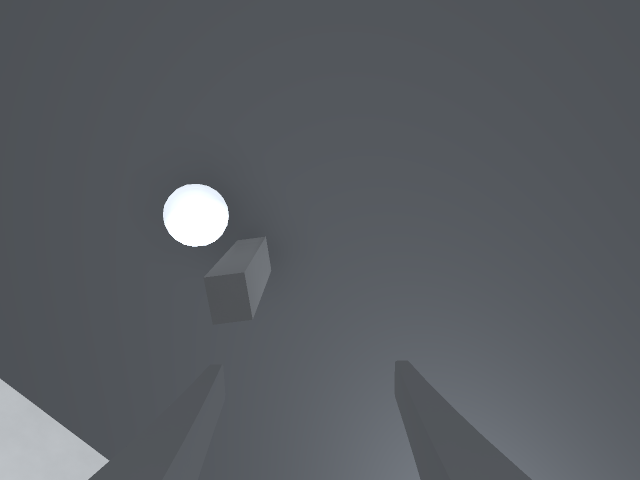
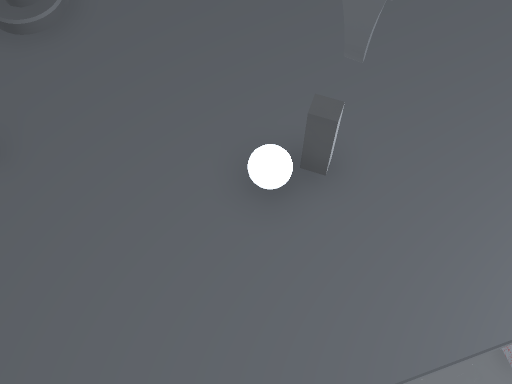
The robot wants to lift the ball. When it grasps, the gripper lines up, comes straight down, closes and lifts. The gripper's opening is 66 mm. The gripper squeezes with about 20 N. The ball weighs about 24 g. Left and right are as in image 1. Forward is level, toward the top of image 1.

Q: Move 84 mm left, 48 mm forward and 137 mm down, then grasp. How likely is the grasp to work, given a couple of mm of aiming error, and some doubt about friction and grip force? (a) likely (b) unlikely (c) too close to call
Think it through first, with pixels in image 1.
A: Open fingertips: (143, 210) and (238, 208)
Their height above the table: 16 mm
Way in: clear.
The fingers overlap it by 27 mm from their tips.
Width at the pads: 42 mm
Once gripped, the pads press on it head-on.
Weight: about 24 g
Center of mass: (196, 215), 4 mm horizontally from the middle of where it's gripped
The pads can hold that.
Answer: a

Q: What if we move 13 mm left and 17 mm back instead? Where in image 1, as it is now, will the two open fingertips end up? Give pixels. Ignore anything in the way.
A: (193, 419) and (359, 416)

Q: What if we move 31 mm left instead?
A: (144, 380) and (315, 377)

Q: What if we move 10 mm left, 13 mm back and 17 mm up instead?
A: (185, 440) and (372, 436)

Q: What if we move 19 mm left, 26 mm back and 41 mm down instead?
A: (207, 383) and (339, 380)

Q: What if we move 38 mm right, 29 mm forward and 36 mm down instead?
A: (322, 280) and (464, 277)

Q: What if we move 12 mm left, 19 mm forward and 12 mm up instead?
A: (178, 349) and (368, 345)
